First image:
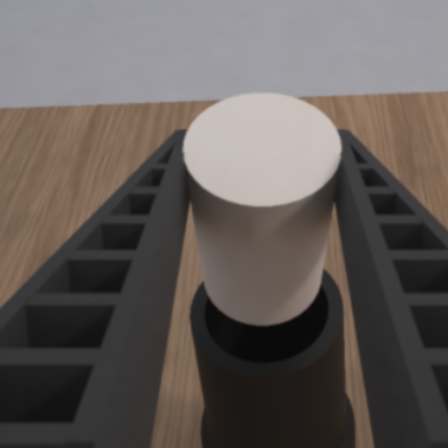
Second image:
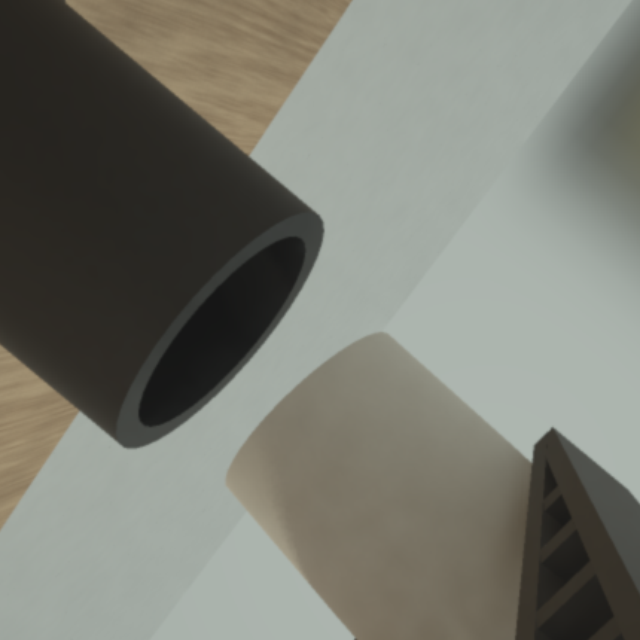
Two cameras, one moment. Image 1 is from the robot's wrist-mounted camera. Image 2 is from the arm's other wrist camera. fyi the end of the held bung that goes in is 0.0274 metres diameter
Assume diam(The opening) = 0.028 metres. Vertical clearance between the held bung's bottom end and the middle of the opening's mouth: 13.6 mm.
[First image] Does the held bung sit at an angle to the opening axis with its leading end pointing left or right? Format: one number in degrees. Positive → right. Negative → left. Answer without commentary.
-3

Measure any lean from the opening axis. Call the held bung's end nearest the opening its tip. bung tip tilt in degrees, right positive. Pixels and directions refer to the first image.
-3

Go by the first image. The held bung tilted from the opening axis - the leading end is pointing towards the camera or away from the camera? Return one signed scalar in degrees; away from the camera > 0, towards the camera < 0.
6

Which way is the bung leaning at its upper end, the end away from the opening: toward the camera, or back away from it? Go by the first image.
Toward the camera

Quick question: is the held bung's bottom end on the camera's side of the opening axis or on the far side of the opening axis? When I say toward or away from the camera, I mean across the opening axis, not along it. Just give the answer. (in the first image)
camera's side

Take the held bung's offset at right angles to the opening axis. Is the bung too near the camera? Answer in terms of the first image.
Yes
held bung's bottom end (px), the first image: [262, 272]
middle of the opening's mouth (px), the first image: [266, 308]
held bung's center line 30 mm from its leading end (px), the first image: [262, 174]
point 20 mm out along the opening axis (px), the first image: [260, 243]
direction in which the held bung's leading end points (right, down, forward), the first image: [0.00, 0.81, 0.59]
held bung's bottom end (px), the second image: [310, 412]
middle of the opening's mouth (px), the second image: [225, 333]
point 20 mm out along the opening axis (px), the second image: [359, 445]
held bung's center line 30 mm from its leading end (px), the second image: [495, 602]
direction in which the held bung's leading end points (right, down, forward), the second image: [-0.70, -0.71, 0.07]
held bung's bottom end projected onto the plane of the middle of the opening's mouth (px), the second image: [218, 335]
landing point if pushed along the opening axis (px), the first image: [266, 314]

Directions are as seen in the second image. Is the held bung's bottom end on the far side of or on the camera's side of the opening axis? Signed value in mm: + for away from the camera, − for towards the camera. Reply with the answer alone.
-1.7

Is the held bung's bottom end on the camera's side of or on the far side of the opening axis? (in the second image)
camera's side

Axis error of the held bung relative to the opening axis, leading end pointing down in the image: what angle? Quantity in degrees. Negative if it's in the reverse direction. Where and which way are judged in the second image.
-6

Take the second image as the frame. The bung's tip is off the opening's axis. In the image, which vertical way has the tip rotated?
Up
